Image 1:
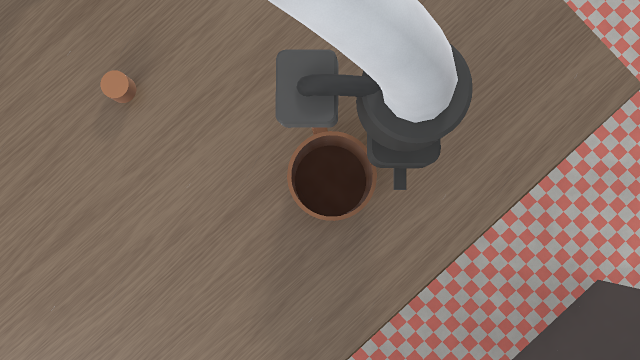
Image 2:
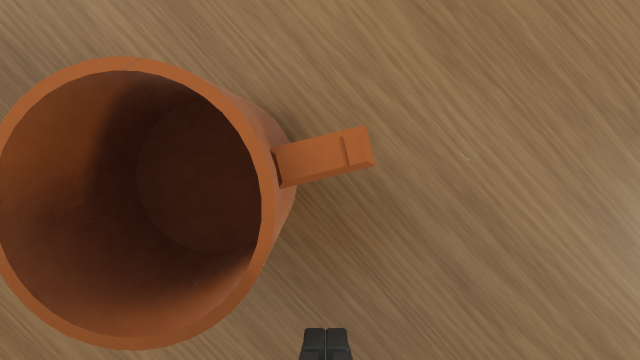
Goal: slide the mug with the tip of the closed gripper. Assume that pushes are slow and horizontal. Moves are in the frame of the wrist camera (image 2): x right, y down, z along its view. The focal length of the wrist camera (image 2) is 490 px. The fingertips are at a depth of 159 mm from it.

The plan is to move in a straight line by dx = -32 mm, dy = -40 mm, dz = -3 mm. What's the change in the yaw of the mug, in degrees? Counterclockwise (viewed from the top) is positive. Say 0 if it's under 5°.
0
